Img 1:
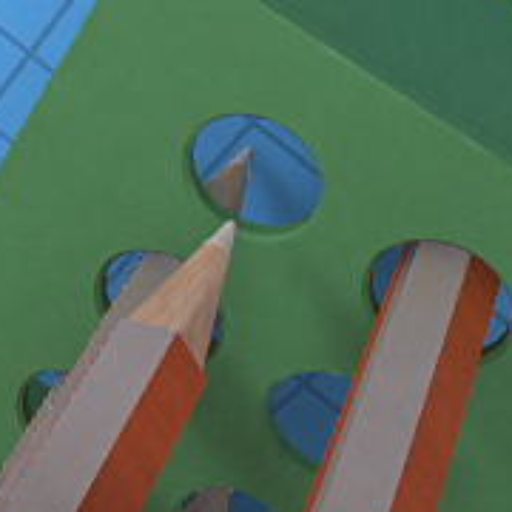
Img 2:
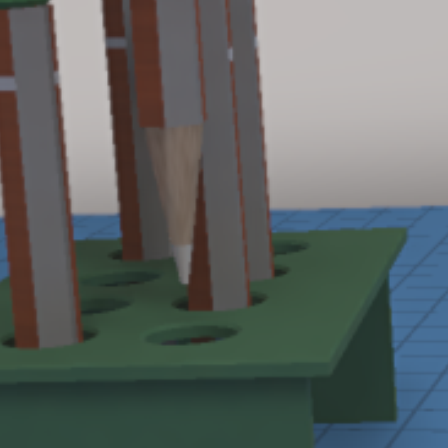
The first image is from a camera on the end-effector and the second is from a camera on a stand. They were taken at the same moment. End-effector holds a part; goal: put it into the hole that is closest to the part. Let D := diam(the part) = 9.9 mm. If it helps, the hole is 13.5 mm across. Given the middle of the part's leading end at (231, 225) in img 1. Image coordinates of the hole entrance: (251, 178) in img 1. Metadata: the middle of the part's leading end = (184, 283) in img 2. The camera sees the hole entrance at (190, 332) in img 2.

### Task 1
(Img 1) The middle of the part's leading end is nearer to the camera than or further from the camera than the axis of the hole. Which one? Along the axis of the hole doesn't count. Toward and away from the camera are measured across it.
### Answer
Further
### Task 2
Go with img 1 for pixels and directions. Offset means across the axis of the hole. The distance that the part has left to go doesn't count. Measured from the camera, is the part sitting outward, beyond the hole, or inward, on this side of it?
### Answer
Outward
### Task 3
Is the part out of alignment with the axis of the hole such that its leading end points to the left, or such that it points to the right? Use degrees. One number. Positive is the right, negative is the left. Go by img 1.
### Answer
0
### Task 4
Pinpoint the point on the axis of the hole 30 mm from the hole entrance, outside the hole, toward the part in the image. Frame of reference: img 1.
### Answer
(152, 357)
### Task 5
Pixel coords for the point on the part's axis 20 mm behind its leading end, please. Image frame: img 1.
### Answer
(162, 346)
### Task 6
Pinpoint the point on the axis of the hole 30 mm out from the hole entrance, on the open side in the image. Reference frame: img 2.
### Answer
(173, 122)
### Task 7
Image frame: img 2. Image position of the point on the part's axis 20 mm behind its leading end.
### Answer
(174, 143)
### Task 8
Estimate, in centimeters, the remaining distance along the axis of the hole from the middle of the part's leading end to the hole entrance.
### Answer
0.69 cm
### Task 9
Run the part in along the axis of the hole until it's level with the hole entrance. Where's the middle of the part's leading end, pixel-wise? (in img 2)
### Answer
(188, 330)
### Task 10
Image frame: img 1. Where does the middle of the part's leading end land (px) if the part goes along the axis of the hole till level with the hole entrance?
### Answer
(251, 188)
